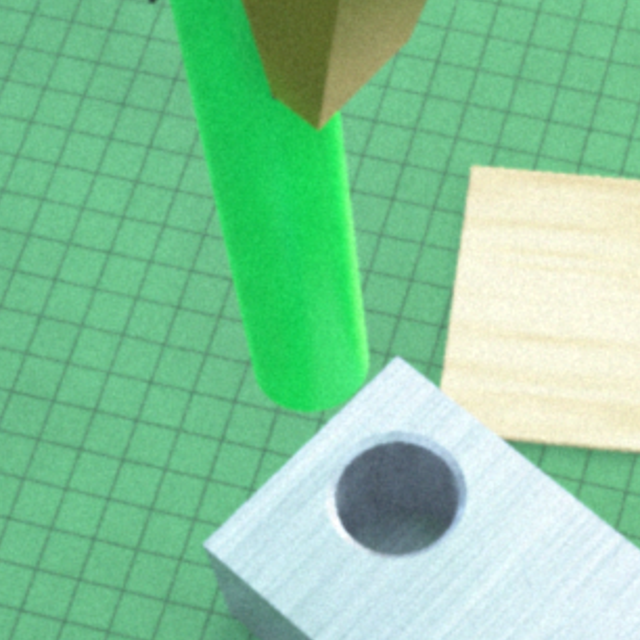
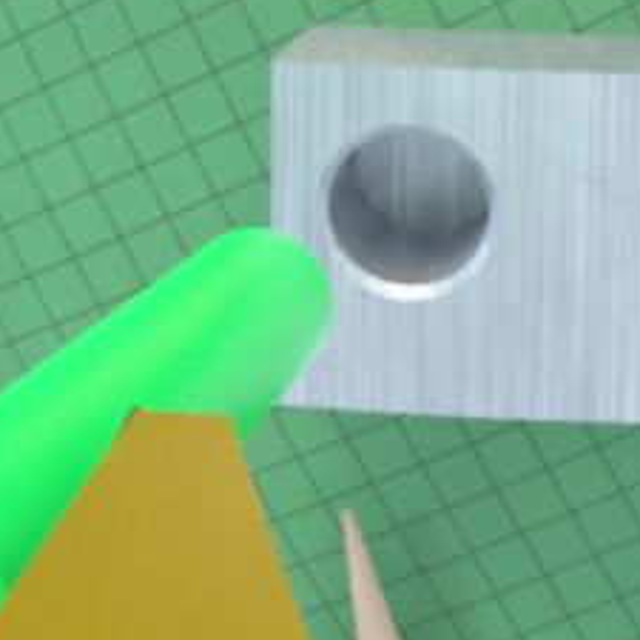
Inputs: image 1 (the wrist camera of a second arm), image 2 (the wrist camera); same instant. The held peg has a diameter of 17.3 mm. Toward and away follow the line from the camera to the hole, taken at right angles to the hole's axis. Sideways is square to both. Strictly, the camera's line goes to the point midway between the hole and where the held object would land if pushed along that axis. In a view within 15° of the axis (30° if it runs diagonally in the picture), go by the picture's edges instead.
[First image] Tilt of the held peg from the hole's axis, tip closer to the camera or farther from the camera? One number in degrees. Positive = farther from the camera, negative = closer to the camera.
-5
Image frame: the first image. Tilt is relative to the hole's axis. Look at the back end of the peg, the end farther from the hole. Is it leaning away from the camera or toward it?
Away
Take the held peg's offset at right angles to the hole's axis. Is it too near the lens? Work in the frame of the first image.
No
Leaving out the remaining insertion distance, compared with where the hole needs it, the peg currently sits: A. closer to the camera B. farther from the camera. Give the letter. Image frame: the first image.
B
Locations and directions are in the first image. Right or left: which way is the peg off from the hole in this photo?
It's off to the left.
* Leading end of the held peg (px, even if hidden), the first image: (312, 371)
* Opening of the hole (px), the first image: (396, 494)
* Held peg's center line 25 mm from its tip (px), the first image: (293, 260)
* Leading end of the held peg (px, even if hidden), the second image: (264, 298)
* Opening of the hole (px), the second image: (406, 212)
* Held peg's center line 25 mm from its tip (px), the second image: (197, 360)
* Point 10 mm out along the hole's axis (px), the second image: (396, 234)
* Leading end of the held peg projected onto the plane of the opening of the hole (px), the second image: (308, 229)
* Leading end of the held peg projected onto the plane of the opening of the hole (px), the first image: (329, 460)
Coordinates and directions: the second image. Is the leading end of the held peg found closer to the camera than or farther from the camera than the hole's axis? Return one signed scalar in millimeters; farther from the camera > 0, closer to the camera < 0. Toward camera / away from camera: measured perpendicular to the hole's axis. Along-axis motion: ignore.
8
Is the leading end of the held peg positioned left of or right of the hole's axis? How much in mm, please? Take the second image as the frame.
10 mm left
